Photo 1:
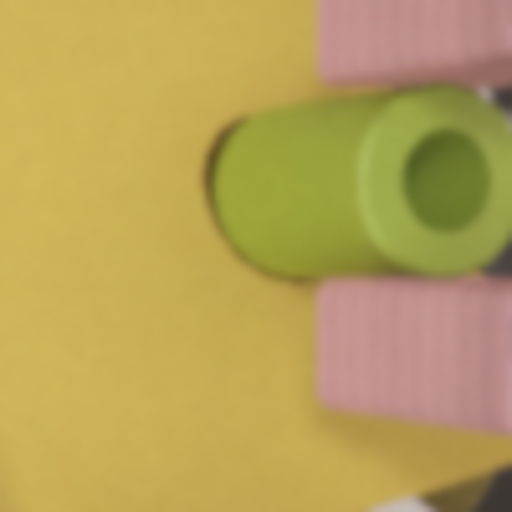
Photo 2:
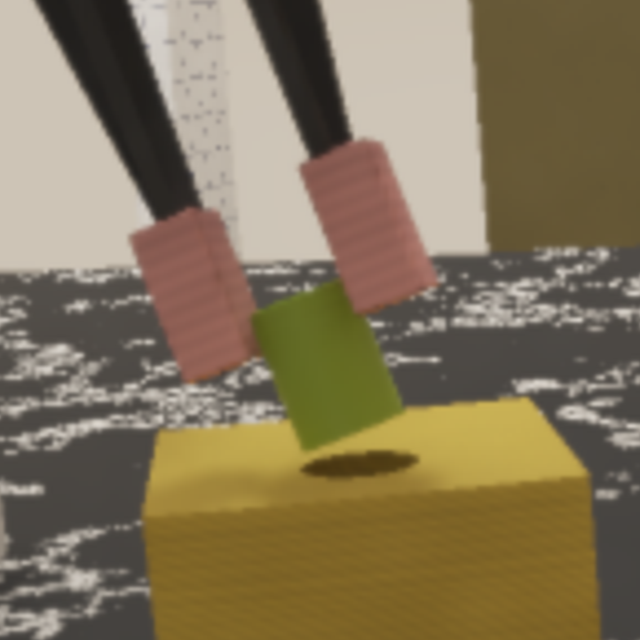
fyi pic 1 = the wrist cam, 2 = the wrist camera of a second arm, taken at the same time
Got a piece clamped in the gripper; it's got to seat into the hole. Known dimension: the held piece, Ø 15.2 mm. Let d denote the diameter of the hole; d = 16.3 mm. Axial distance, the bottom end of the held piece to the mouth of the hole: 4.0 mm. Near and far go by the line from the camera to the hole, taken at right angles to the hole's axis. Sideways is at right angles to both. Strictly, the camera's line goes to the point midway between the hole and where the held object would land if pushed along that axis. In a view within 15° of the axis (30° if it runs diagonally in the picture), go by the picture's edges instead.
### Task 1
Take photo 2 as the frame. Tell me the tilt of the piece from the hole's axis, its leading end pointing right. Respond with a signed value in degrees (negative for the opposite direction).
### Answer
+16.9
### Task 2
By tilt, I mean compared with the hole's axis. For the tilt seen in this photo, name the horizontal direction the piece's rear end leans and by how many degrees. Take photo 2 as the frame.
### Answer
Left, 16.9°
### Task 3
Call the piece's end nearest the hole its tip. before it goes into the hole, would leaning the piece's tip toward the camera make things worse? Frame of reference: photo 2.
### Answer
yes
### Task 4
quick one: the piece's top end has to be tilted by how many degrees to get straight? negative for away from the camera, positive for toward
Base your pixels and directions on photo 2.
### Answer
+9.1°
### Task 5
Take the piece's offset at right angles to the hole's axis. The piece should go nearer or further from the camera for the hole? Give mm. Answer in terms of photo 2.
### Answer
Nearer, 2.0 mm.
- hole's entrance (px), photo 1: x=278, y=197
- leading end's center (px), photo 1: x=291, y=189
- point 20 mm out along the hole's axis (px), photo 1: x=437, y=113
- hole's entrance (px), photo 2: x=359, y=464
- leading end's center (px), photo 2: x=354, y=432
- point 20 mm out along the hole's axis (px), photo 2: x=347, y=319
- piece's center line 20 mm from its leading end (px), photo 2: x=299, y=296
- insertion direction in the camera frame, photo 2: [0.07, 0.99, 0.07]
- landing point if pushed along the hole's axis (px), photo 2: x=356, y=461
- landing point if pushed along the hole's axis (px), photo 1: x=262, y=204
